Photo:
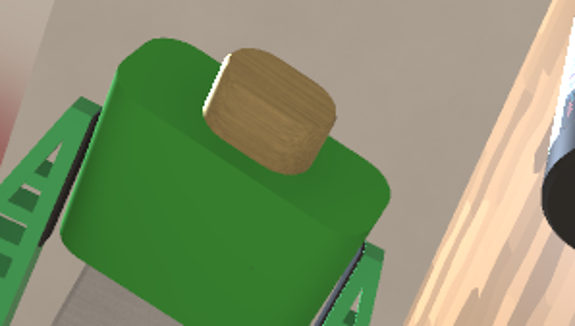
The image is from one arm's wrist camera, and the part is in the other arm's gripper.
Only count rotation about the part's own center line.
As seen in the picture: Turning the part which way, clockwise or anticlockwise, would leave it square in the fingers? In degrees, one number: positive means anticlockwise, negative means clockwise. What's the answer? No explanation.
10

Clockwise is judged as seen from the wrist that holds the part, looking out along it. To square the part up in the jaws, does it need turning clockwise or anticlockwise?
clockwise

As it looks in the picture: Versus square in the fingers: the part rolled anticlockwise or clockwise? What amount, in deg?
clockwise, 10 degrees

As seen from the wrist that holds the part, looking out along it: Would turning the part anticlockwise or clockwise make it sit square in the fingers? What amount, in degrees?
clockwise, 10 degrees
